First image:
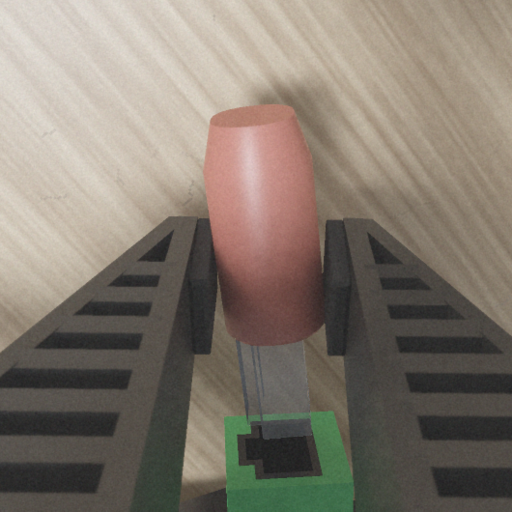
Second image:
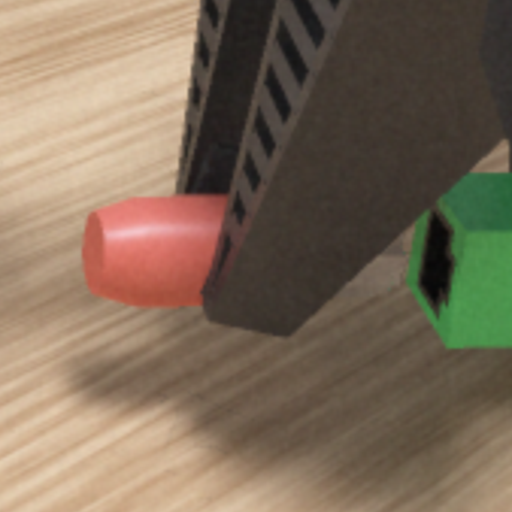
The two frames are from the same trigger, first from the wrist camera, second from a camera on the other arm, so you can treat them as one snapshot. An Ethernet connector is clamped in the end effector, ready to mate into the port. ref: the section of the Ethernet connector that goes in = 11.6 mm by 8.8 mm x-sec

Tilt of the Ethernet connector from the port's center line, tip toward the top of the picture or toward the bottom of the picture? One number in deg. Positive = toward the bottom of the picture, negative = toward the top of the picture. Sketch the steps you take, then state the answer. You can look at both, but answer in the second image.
Tip at (389, 247)
30 mm back along its center line: (185, 250)
If it were straight, that would be at (178, 247)
The difference has a component of 3.4 px toward the bottom of the picture
At about 7.45 px/mm, that's 3.4 / 7.45 = 0.5 mm
Its rear end leans asin(0.5 / 30) = 1° that way, so its tip points toward the top of the picture
So: -1

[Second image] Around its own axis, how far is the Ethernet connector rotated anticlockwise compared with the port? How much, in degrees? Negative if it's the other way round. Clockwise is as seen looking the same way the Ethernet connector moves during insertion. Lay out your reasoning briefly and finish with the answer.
Across its tip, its midline runs from (380, 281) to (398, 212)
Matched to the port, that would run from (381, 283) to (396, 210)
So it's rolled about 5° clockwise
So: -5

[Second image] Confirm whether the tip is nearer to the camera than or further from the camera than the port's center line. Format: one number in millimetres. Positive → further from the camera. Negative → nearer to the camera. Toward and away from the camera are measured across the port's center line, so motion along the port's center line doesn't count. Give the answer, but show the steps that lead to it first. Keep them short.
The second image: tip at (389, 247), port at (435, 258)
The first image: tip at (286, 413), port at (284, 447)
Let g be the gap along the axis, d the offset away from the second image's camera, and s the offset downward in the second image
s ≈ -1.5 mm
In the second image it looks 6.2 mm out along the axis: 0.93 g + 0.36 d = 6.2
In the first image it looks 0.4 mm across the axis (right is positive): 0.82 d - 0.58 s = 0.4
Solving: g = 6.9 mm, d = -0.6 mm
So: -0.6

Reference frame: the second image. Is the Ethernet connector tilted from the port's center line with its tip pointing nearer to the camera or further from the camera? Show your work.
Tip at (389, 247)
30 mm back along its center line: (185, 250)
If it were straight, that would be at (178, 247)
The difference has a component of 5.3 px nearer to the camera
At about 1.67 px/mm, that's 5.3 / 1.67 = 3.2 mm
Its rear end leans asin(3.2 / 30) = 6° that way, so its tip points further from the camera
So: further
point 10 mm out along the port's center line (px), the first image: (284, 387)
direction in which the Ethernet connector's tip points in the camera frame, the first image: [0.11, 0.91, 0.39]
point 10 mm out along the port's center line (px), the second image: (366, 258)
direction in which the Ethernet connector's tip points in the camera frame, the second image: [0.97, 0.02, 0.25]
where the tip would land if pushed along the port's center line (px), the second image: (436, 247)
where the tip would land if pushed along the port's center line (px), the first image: (287, 453)
